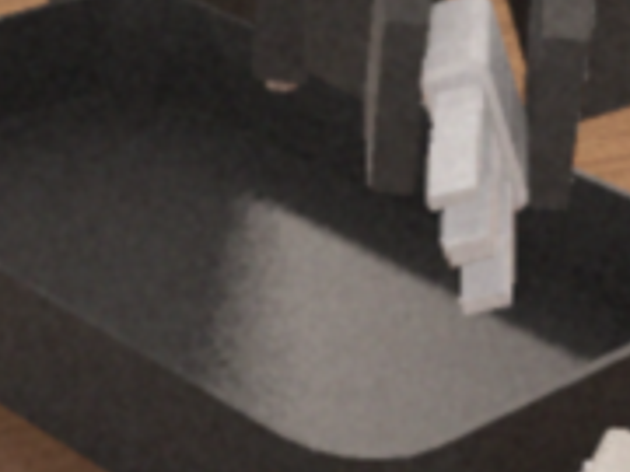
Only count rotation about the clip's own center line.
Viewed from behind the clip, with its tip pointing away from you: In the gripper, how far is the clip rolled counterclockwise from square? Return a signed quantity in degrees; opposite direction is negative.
-21
